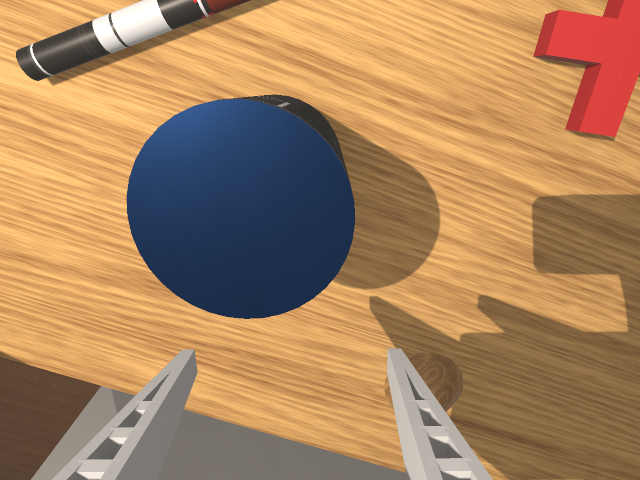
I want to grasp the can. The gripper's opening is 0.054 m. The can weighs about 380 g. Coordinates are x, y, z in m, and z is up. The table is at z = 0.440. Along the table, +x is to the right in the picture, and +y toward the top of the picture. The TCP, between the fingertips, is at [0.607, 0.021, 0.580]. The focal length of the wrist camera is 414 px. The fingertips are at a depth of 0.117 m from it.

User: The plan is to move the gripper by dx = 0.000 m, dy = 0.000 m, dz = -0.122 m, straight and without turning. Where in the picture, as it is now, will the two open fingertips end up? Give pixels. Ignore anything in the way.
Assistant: [259, 226] and [355, 225]

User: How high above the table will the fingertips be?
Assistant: 0.018 m

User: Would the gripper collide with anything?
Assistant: Yes.

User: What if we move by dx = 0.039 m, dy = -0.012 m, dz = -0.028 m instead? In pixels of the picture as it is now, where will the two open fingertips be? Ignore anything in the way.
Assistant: [330, 341] and [483, 340]

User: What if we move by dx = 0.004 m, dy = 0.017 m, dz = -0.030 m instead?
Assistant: [227, 262] and [388, 260]

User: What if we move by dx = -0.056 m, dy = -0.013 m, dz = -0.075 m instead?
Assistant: [125, 283] and [241, 282]

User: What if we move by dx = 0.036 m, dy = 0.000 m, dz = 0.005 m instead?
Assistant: [321, 373] and [522, 371]

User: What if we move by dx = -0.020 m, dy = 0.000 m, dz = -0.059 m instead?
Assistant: [190, 274] and [319, 272]

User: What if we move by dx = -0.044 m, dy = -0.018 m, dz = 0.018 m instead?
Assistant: [11, 461] and [219, 461]
